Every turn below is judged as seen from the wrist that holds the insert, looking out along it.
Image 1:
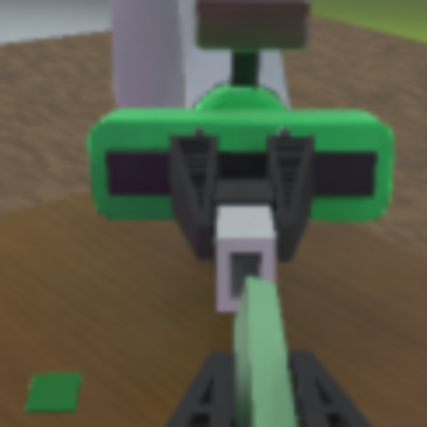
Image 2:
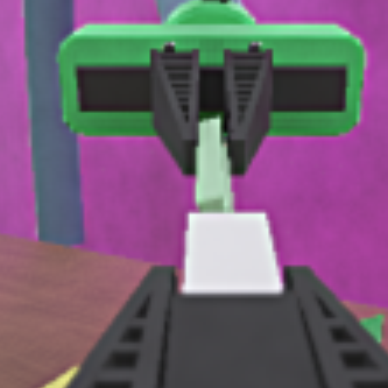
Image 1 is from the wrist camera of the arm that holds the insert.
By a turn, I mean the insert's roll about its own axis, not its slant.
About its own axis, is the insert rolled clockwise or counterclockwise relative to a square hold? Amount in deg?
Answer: Clockwise, 14.6°
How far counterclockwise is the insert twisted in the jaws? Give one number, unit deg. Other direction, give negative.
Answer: -14.6
